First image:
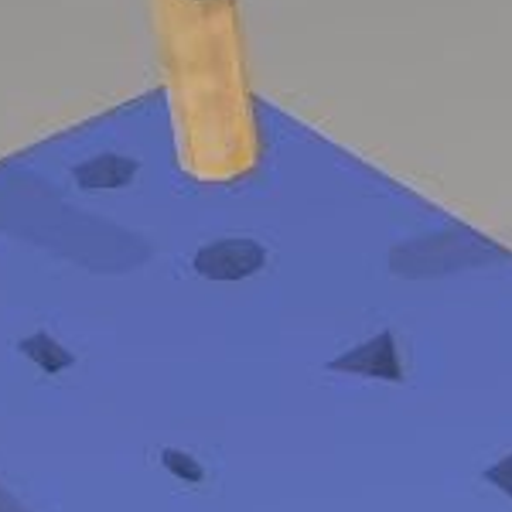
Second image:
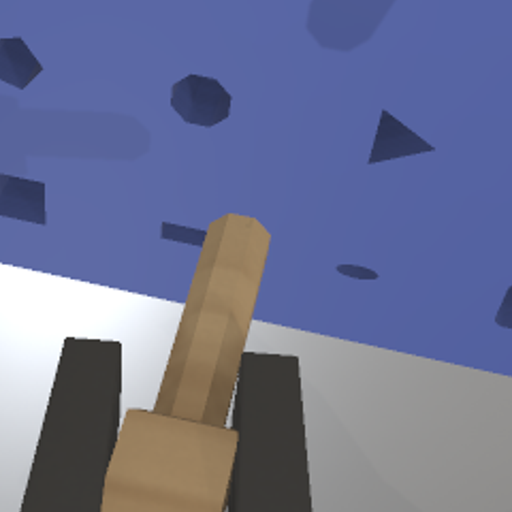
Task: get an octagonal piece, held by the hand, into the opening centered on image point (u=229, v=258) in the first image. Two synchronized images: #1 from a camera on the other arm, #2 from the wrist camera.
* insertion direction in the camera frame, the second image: [0.22, -0.74, 0.64]
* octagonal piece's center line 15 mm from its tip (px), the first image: x=196, y=24
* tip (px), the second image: x=239, y=237
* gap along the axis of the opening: 19.2 mm
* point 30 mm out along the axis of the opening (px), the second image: x=147, y=253
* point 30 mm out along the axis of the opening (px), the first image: x=187, y=15
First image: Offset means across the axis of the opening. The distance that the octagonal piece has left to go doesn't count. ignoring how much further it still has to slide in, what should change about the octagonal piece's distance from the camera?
make it farther
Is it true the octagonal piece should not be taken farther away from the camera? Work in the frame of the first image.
No
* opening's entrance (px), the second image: x=200, y=101
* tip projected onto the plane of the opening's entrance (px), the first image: x=245, y=310
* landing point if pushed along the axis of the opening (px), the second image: x=265, y=142
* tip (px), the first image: x=219, y=159
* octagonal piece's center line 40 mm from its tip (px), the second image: x=167, y=499
